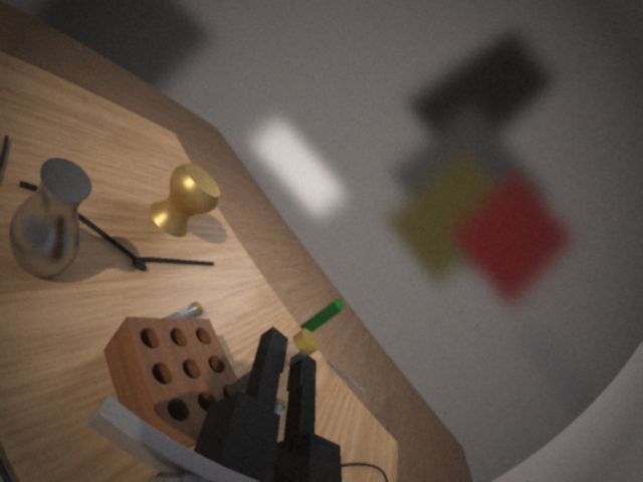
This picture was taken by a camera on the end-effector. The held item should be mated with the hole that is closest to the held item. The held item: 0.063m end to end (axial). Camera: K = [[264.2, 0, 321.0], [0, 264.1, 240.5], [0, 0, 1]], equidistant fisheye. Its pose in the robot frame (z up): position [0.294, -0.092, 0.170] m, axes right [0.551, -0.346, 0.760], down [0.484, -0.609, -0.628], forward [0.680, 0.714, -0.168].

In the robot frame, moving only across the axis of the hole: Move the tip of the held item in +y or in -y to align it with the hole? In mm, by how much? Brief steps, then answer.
Move down in the image ≈ 0.4 mm, along [0.49, -0.87, 0.00]
Move away from the camera ≈ 0.8 mm, along [0.87, 0.49, 0.00]
y: 0.4 × -0.87 + 0.8 × 0.49 = 0.0 mm
So: 0.0 mm
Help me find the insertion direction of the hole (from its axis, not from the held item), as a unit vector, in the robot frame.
[0.00, 0.00, -1.00]
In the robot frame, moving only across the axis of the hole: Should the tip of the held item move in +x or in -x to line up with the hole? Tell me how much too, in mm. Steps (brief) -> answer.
Move down in the image ≈ 0.4 mm, along [0.49, -0.87, 0.00]
Move away from the camera ≈ 0.8 mm, along [0.87, 0.49, 0.00]
x: 0.4 × 0.49 + 0.8 × 0.87 = 0.9 mm
So: +x, 0.9 mm
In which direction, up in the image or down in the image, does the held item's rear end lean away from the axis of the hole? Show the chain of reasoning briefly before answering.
Tip at [233, 392]
50 mm back along its center line: [292, 352]
If it were straight, that would be at [291, 356]
The difference has a component of 3.4 px up in the image
At about 1.89 px/mm, that's 3.4 / 1.89 = 1.8 mm
Its rear end leans asin(1.8 / 50) = 2° that way, so its tip points down in the image
So: up
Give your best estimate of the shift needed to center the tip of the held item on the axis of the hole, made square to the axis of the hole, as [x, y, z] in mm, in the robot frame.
[0.8, 0.0, 0.0]
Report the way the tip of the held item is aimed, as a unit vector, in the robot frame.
[-0.03, -0.06, -1.00]
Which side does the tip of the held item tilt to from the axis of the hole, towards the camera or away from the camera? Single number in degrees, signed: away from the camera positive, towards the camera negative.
-3
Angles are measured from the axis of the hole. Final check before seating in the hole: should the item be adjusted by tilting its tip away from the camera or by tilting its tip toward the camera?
It should be adjusted by tilting its tip 3° away from the camera.
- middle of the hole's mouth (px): [231, 393]
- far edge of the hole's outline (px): [237, 390]
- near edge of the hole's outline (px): [225, 396]
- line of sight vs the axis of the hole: 45°
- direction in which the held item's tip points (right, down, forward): [-0.76, 0.65, 0.10]
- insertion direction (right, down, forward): [-0.76, 0.63, 0.17]
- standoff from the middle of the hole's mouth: 2.7 mm
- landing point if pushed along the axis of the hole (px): [230, 393]
